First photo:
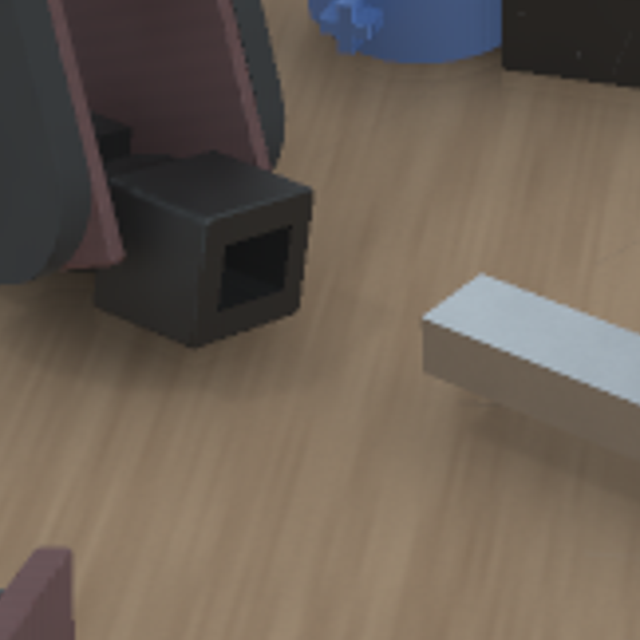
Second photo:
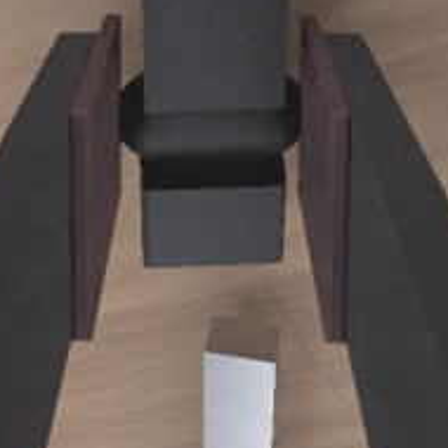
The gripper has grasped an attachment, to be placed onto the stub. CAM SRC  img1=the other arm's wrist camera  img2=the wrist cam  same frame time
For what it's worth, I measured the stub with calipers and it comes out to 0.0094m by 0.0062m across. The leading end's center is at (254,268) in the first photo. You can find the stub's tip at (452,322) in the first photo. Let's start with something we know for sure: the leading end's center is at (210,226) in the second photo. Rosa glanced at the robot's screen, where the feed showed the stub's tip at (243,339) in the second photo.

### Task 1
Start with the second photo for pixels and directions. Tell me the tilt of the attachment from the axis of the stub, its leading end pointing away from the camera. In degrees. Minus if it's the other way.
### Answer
0.0
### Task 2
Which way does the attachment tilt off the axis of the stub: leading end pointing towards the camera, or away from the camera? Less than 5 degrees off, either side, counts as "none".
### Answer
none
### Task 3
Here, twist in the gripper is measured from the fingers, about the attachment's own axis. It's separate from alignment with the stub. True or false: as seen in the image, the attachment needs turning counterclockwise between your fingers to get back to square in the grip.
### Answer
False
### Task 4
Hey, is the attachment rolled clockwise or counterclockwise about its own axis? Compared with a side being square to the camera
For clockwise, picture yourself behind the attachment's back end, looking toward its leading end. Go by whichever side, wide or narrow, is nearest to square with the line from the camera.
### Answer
Counterclockwise
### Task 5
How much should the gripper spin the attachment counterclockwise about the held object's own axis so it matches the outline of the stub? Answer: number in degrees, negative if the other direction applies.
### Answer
-14.6
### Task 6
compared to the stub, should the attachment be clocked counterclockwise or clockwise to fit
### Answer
clockwise
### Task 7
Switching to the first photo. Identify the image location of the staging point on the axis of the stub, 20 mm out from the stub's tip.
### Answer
(288,257)
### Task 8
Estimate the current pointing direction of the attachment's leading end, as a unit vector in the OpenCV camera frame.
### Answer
[0.81, 0.32, -0.48]
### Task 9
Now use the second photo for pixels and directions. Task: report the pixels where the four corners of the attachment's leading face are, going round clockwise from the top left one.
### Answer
(140,189), (272,184), (284,264), (142,270)
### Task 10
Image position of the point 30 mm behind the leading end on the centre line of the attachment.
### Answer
(211,29)
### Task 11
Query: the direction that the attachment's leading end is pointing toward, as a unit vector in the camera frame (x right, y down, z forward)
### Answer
[0.00, 0.85, 0.53]
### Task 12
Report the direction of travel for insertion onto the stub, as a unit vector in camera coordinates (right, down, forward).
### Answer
[0.00, 0.85, 0.53]
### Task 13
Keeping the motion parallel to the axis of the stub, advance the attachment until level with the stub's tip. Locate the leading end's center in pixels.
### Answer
(209,338)
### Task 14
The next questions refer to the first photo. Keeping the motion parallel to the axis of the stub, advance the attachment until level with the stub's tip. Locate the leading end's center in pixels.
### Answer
(423,336)
